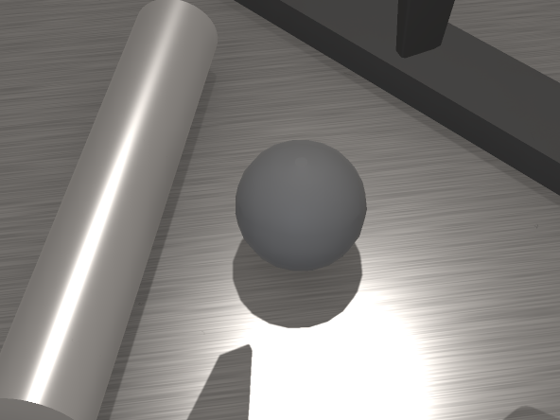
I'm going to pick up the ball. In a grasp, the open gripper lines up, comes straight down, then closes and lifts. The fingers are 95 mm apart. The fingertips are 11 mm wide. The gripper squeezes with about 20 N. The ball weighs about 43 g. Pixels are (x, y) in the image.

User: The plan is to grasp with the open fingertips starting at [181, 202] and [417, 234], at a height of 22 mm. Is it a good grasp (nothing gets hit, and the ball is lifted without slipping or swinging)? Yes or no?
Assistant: Yes
